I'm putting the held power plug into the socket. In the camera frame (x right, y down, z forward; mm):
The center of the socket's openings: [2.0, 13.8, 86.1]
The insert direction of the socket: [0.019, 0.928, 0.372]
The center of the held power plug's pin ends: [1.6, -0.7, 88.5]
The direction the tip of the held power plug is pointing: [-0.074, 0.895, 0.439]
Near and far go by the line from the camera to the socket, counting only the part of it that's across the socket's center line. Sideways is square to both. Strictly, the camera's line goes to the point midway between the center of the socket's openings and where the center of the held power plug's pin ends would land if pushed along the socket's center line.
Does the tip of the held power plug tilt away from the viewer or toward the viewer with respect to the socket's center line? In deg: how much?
4.2 deg away
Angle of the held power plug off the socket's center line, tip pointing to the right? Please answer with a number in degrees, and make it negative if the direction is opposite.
-5.4
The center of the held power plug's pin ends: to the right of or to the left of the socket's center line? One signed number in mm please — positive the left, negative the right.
+0.2
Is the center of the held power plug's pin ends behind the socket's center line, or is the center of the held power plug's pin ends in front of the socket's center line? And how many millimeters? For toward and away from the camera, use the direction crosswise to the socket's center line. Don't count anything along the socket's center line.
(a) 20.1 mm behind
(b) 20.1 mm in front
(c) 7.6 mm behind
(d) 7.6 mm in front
c
